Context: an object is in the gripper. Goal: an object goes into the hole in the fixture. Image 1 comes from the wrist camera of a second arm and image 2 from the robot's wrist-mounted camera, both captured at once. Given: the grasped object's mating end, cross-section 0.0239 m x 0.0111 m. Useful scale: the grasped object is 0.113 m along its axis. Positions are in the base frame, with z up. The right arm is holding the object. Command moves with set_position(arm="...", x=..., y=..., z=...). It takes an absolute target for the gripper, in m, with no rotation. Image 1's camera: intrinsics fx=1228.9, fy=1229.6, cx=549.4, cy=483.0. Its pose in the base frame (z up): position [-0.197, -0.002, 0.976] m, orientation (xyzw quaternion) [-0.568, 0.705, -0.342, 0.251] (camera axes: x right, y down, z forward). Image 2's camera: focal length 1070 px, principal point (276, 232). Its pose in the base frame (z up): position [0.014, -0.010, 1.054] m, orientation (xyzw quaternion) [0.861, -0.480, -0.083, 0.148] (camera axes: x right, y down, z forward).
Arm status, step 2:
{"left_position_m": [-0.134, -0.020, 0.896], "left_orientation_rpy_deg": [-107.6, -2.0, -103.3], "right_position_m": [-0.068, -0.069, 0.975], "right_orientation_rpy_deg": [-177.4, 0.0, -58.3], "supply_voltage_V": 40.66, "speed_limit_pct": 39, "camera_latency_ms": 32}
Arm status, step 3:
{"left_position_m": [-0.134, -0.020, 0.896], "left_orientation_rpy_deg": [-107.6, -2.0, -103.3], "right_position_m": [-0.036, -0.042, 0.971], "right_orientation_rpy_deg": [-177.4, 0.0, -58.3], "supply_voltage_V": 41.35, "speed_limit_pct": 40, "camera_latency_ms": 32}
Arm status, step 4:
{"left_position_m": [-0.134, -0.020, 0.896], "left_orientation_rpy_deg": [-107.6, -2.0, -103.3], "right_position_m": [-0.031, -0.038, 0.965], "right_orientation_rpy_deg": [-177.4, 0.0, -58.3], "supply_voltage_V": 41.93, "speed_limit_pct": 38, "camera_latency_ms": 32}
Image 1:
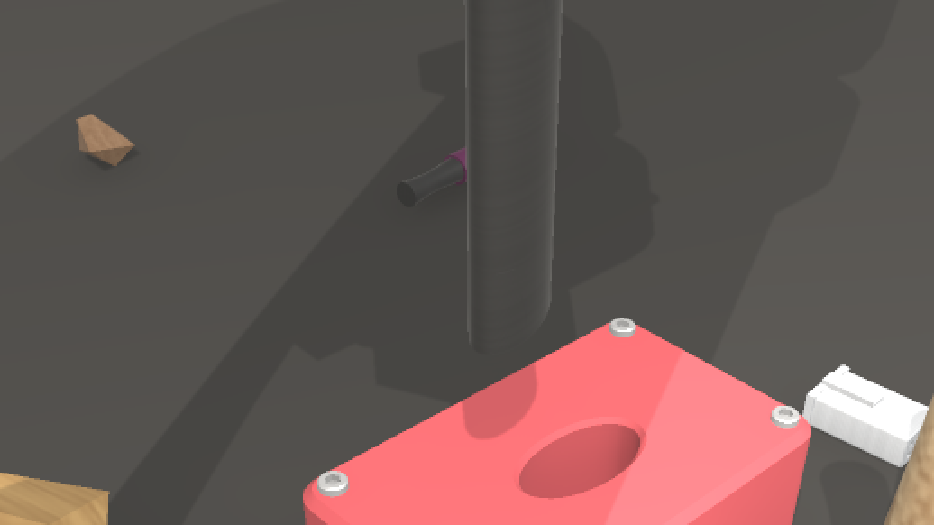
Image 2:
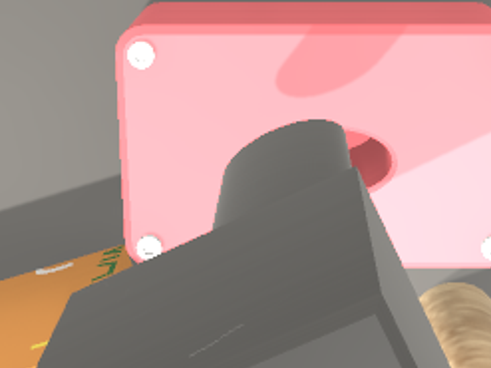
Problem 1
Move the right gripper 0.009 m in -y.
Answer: set_position(arm="right", x=-0.031, y=-0.047, z=0.965)
